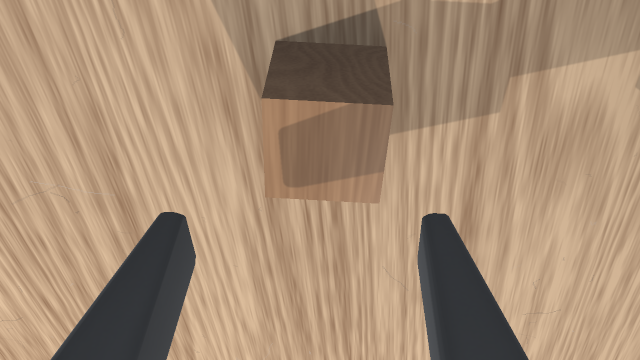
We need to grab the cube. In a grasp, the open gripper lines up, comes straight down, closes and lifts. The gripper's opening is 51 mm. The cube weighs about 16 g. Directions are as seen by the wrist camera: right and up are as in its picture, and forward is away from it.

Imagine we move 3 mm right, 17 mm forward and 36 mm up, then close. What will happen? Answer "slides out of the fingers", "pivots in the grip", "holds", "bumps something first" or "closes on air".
holds

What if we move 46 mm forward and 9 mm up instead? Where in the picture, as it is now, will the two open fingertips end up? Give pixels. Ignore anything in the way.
(226, 191) and (391, 192)

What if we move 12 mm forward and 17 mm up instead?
(202, 162) and (410, 161)

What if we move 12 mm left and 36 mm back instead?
(58, 261) and (383, 264)

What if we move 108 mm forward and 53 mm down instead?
(251, 334) and (372, 336)

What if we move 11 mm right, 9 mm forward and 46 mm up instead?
(247, 41) and (461, 39)

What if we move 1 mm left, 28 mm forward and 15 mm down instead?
(212, 278) and (397, 281)
